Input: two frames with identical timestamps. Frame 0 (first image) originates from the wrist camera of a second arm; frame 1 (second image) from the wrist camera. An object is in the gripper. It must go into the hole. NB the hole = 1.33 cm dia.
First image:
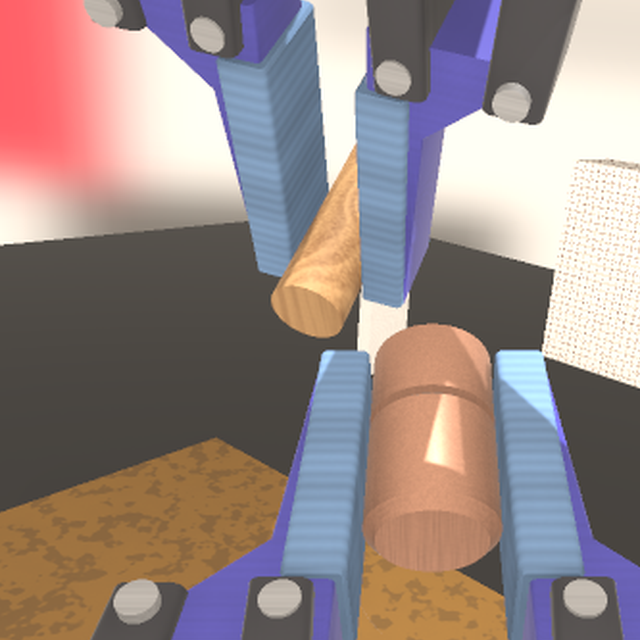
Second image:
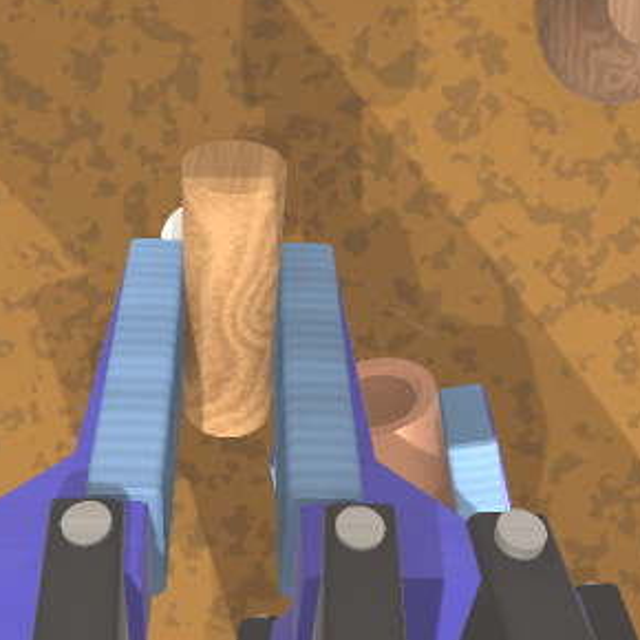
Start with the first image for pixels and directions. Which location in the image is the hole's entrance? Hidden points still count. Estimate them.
[432, 366]

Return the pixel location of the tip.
[306, 312]

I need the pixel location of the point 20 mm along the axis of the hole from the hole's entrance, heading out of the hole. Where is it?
[432, 289]

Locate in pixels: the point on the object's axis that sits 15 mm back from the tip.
[338, 250]

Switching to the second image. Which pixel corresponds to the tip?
[227, 405]

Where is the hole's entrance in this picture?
[373, 394]

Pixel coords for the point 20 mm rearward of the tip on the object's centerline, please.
[230, 303]

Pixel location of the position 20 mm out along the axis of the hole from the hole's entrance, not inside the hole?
[348, 285]

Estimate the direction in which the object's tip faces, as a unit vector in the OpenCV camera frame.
[-0.05, 0.78, 0.63]

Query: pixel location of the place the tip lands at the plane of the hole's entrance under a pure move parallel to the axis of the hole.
[238, 439]

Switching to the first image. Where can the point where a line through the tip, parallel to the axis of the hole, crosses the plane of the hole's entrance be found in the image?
[302, 339]

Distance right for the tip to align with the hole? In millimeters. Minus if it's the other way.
21.6

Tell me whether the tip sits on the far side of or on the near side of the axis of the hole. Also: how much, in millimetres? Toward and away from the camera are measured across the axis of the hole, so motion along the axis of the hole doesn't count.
Near side, 3.7 mm

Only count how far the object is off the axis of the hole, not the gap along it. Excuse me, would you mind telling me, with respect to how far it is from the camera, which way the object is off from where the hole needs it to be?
Too near the camera

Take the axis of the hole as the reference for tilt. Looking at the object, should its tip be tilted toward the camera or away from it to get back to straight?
toward

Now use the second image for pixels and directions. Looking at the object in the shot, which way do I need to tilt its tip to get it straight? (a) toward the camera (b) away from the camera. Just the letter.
a

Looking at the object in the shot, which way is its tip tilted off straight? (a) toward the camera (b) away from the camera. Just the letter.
b
